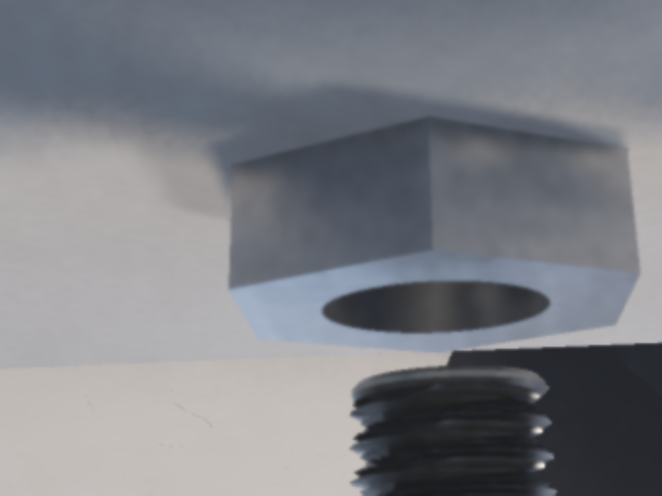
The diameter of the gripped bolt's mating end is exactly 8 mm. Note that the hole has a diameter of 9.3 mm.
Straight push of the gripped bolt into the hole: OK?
Yes. It's lined up and straight, so slide it straight in.
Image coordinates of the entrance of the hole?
(436, 308)
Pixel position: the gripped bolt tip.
(448, 382)
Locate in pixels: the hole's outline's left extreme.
(321, 313)
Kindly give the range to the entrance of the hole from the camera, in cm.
5.8 cm
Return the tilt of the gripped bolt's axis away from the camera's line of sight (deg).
80°
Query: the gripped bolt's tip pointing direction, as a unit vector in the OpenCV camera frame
[-0.04, -0.88, 0.47]
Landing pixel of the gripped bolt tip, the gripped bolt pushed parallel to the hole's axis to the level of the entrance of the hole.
(445, 308)
